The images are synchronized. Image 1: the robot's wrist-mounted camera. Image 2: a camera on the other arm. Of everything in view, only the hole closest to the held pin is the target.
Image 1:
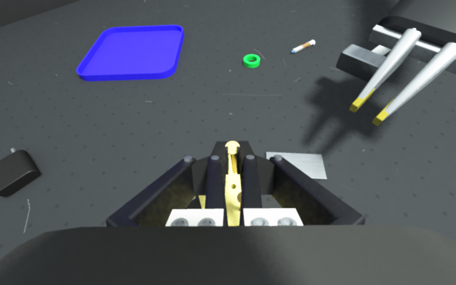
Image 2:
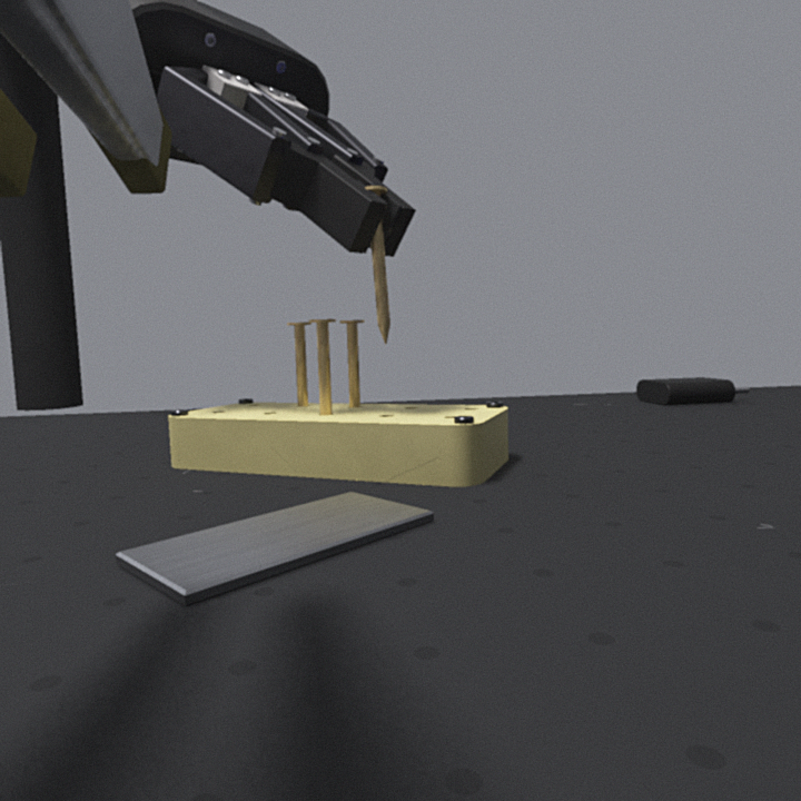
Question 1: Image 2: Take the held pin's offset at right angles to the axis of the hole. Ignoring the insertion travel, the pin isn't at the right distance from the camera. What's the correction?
Move it farther from the camera.
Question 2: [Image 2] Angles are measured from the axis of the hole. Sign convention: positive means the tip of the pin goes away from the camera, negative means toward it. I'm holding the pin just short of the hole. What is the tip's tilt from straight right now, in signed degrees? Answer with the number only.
-5
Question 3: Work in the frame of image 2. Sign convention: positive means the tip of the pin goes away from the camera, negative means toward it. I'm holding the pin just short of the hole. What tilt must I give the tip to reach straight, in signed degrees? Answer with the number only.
5
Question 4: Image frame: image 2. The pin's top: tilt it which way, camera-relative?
Toward the camera.
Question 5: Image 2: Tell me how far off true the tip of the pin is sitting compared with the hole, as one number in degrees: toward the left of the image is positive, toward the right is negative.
-3°
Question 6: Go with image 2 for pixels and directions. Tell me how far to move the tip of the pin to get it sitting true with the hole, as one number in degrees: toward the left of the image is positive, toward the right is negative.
3°
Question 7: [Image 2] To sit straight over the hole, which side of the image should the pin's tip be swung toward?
Left
